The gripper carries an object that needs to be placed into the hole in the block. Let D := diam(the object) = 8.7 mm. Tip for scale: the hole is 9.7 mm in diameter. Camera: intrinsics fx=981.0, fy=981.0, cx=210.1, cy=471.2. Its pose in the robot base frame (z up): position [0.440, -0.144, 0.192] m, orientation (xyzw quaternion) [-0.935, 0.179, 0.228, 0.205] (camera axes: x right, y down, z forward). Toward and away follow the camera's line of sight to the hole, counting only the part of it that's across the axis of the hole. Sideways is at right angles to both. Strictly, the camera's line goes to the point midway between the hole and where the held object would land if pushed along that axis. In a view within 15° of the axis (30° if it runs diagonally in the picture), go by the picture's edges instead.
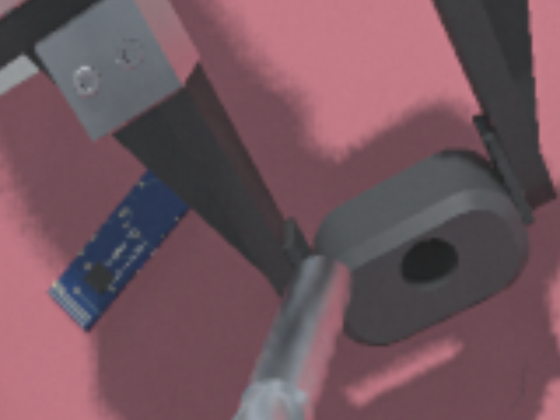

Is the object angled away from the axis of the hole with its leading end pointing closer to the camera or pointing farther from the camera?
farther
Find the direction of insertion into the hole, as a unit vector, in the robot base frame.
[0.00, 0.91, -0.41]
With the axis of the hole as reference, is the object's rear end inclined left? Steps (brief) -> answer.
Leading end at (323, 281)
30 mm back along its center line: (278, 406)
If it were straight, that would be at (350, 413)
The difference has a component of 65.7 px left
At about 8.64 px/mm, that's 65.7 / 8.64 = 7.6 mm
Its rear end leans asin(7.6 / 30) = 15° that way, so its leading end points right
Answer: yes
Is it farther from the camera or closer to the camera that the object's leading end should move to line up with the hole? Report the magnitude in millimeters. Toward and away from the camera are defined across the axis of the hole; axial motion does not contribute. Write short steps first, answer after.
Leading end at (323, 281), hole at (429, 264)
Gap along the axis ≈ 27.0 mm
Pushed straight in, it lands at (305, 195)
Its miss has a component of 105.6 px closer to the camera
Scale that way ≈ 5.44 px/mm
Offset = 105.6 / 5.44 = 19.4 mm
Answer: 19.4 mm farther
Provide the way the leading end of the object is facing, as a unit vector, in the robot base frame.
[0.22, 0.81, -0.54]
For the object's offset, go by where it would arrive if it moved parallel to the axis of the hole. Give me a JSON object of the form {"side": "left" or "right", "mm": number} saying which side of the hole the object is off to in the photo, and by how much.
{"side": "left", "mm": 15.8}
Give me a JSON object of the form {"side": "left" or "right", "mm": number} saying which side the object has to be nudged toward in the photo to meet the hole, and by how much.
{"side": "right", "mm": 15.8}
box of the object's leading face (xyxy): [298, 258, 348, 303]
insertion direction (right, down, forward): [-0.02, -0.66, 0.76]
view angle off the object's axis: 30 deg
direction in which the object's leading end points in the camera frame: [0.26, -0.63, 0.74]
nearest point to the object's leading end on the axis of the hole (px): (463, 355)
